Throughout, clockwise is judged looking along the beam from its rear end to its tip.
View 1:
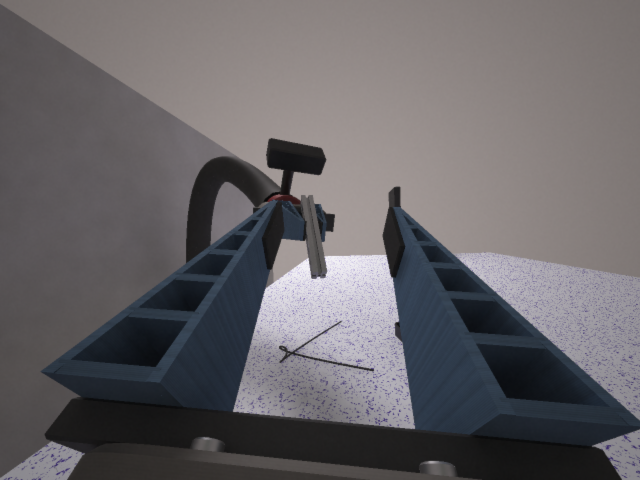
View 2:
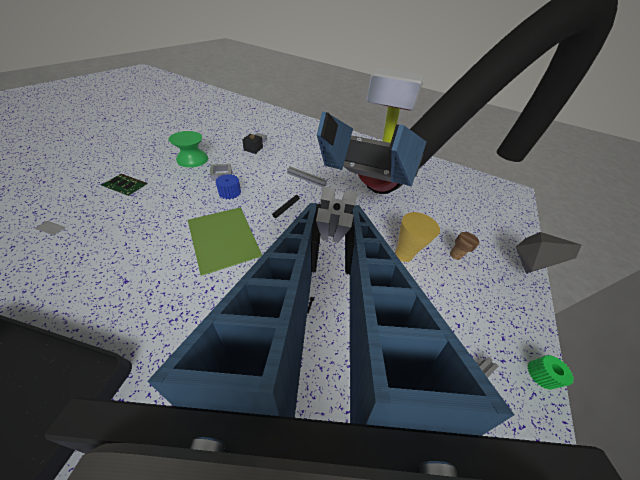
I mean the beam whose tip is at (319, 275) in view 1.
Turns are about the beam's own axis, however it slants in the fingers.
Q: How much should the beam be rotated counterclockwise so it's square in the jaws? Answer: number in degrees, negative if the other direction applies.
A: +7.4
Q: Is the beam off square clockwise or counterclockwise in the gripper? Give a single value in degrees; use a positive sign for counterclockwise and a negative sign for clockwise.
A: -7.4
